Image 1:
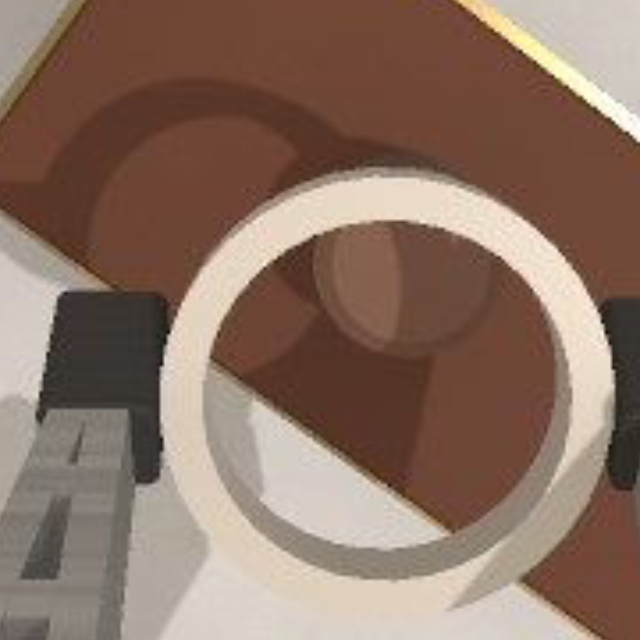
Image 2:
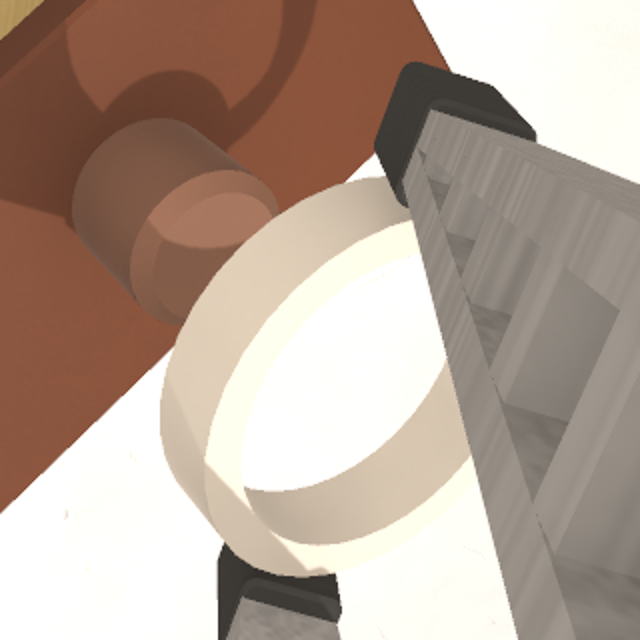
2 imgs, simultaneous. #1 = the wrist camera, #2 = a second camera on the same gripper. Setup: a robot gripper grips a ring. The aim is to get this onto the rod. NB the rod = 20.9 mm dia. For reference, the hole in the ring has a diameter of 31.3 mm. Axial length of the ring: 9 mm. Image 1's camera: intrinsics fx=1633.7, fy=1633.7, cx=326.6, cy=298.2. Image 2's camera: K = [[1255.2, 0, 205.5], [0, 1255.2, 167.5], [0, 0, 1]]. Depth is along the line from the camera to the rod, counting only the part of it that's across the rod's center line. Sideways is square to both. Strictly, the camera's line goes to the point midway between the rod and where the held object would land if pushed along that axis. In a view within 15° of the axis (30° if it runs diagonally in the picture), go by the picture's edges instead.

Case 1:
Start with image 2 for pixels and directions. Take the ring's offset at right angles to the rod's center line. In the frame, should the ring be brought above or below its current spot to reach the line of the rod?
Below

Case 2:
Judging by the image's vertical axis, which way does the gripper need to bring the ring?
Down

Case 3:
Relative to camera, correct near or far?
Far
